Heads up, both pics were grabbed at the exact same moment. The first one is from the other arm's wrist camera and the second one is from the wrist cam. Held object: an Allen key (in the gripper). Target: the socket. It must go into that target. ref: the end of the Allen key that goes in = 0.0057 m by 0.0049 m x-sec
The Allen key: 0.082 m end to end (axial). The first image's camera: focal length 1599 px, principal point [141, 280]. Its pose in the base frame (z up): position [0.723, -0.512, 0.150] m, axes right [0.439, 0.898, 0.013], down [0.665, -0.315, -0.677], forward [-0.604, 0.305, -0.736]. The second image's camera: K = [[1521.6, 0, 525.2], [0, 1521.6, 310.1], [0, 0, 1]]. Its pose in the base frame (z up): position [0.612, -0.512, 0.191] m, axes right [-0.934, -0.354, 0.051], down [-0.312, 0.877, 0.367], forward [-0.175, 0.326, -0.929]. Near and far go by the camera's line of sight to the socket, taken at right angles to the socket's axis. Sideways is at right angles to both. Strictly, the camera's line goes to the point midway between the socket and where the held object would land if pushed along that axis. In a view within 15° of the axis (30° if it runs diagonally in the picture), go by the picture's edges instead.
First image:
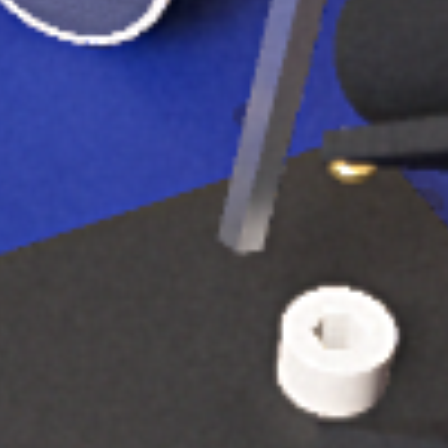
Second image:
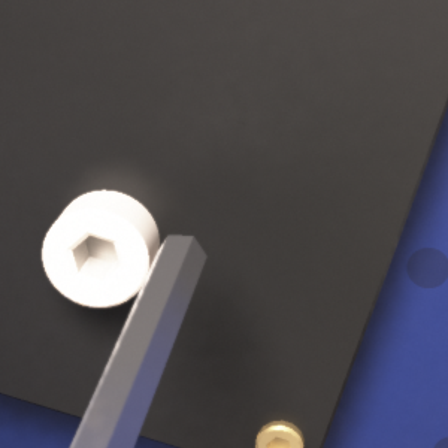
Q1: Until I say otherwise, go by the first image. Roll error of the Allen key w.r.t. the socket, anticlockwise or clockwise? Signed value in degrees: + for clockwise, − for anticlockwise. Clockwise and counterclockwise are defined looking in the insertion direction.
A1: -18
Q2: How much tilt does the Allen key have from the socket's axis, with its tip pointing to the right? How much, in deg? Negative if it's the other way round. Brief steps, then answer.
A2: Tip at [242, 238]
20 mm back along its center line: [277, 91]
If it were straight, that would be at [253, 98]
The difference has a component of 22.3 px to the right
At about 10.05 px/mm, that's 22.3 / 10.05 = 2.2 mm
Its tail end leans asin(2.2 / 20) = 6° that way, so its tip points to the left
Answer: -6
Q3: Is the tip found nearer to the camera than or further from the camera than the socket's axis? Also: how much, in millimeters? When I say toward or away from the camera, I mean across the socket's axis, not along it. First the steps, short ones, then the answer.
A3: The first image: tip at [242, 238], socket at [339, 327]
The second image: tip at [182, 253], socket at [95, 260]
Let g be the gap along the axis, d the offset away from the first image's camera, and s the offset to the right in the first image
s ≈ -11.7 mm
In the first image it looks 7.8 mm out along the axis: 0.66 g + 0.75 d + 0.04 s = 7.8
In the second image it looks 7.7 mm across the axis (right is positive): 0.94 d - 0.35 s = 7.7
Solving: g = 8.2 mm, d = 3.8 mm
Answer: 3.8 mm further
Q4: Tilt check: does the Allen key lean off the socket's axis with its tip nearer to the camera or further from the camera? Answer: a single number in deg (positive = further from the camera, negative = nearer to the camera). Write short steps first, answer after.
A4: If it were straight, the Allen key would be seen about 44° from end-on
It's seen about 49° from end-on
Its tail end leans 49 - 44 = 5° further from the camera, so its tip points nearer to the camera
Answer: -5
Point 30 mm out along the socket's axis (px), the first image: [372, 123]
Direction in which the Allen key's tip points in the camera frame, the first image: [-0.13, 0.72, 0.68]
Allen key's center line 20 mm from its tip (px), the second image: [145, 342]
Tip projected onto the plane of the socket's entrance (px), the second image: [193, 230]
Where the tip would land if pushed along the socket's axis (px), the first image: [237, 289]
